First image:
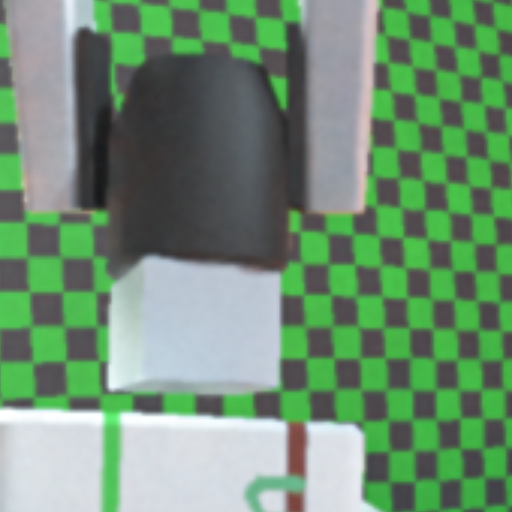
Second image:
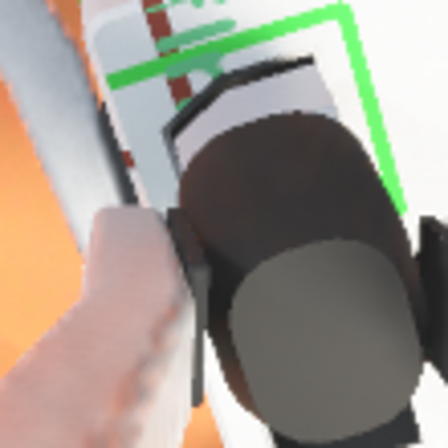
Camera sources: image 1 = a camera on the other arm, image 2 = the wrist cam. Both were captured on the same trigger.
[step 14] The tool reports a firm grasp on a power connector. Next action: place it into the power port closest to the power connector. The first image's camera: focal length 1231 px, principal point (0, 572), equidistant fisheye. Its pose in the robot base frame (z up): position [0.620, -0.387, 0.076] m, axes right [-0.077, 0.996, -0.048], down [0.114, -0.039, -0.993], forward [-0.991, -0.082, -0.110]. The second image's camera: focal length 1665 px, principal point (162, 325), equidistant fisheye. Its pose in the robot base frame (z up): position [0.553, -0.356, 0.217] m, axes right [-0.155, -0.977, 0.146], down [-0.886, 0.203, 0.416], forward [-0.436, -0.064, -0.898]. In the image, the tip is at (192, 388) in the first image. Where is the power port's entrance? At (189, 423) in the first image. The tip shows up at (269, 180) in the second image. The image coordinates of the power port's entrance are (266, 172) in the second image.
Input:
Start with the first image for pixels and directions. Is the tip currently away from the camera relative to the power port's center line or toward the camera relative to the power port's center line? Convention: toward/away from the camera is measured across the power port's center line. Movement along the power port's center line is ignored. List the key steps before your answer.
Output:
The first image: tip at (192, 388), power port at (189, 423)
The second image: tip at (269, 180), power port at (266, 172)
Let g be the gap along the axis, d the offset away from the first image's camera, and s the offset to the right in the first image
s ≈ 0.2 mm
In the first image it looks 3.4 mm out along the axis: 1.0 g - 0.03 d = 3.4
In the second image it looks 0.7 mm out along the axis: 0.39 g + 0.89 d - 0.25 s = 0.7
Solving: g = 3.4 mm, d = -0.6 mm
So: toward

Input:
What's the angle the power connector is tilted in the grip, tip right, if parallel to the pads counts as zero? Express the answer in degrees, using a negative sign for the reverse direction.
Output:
0

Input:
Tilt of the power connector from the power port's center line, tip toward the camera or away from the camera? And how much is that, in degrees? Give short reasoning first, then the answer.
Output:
Tip at (192, 388)
30 mm back along its center line: (196, 96)
If it were straight, that would be at (196, 95)
The difference has a component of 0.5 px away from the camera
At about 2.79 px/mm, that's 0.5 / 2.79 = 0.2 mm
Its back end leans asin(0.2 / 30) = 0° that way
So: 0°

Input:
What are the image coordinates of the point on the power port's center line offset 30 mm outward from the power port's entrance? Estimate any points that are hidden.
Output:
(195, 129)

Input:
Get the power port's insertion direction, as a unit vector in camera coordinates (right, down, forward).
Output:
[-0.03, 0.99, 0.10]

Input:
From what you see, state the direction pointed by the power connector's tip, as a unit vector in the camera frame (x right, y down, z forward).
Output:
[-0.03, 1.00, 0.09]

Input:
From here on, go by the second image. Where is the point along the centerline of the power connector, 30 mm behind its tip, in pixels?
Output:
(323, 331)

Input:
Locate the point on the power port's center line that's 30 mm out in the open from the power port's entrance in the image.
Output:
(318, 316)

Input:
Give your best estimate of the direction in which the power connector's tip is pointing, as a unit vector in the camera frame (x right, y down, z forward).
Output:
[-0.08, -0.45, 0.89]

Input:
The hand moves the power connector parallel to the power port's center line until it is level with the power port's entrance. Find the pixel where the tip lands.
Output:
(264, 166)

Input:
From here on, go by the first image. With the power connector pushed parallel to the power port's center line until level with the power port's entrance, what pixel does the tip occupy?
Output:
(191, 422)
